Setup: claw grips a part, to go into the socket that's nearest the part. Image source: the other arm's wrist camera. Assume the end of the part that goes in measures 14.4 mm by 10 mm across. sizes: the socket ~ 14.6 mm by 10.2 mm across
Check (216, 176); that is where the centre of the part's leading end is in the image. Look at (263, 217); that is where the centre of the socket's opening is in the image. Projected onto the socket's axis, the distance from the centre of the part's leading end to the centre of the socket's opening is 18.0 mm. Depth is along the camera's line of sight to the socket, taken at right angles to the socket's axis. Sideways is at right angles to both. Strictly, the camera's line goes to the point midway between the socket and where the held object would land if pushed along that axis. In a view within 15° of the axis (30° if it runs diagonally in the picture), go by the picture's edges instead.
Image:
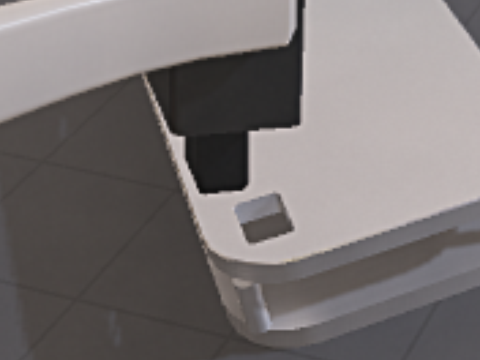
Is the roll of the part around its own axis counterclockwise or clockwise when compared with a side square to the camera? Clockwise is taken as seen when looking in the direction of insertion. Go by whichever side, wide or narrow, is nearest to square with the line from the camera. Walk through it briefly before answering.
Across its tip, its midline runs from (193, 179) to (239, 174)
Square to the camera, that would run from (193, 176) to (239, 176)
So it's rolled about 12° counterclockwise
=> counterclockwise
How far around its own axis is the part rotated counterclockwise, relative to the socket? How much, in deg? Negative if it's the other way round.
1
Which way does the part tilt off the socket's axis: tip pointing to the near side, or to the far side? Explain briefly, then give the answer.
If it were straight, the part would be seen about 53° from end-on
It's seen about 61° from end-on
Its upper end leans 61 - 53 = 8° to the far side, so its tip points to the near side
=> near side
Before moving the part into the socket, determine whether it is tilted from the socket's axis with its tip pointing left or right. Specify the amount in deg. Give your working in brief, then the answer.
Tip at (216, 176)
20 mm back along its center line: (216, 87)
If it were straight, that would be at (192, 97)
The difference has a component of 25.6 px right
At about 5.45 px/mm, that's 25.6 / 5.45 = 4.7 mm
Its upper end leans asin(4.7 / 20) = 14° that way, so its tip points left
=> 14° left
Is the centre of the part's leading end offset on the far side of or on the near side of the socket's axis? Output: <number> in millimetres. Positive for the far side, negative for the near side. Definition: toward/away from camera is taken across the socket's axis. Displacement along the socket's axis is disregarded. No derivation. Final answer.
-5.2
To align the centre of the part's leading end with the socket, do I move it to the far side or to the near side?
far side
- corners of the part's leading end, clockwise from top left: (186, 164), (232, 159), (246, 190), (200, 195)
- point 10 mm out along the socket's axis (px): (254, 182)
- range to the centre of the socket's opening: 27.3 cm
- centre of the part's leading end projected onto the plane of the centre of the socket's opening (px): (236, 241)
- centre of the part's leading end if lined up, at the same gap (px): (245, 153)
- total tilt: 15°
